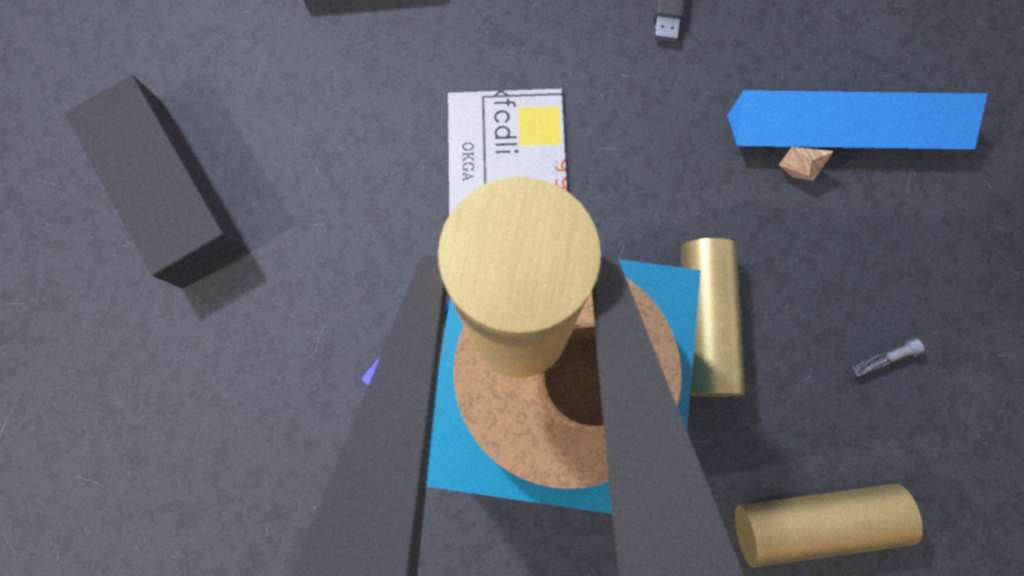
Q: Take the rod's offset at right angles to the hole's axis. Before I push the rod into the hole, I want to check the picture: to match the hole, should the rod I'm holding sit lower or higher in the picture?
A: lower
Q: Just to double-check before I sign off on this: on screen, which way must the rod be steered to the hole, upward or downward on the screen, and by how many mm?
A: Downward, 12 mm
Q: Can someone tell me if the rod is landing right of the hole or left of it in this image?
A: It's landing left of it.
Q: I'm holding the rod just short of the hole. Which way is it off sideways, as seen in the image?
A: Left.
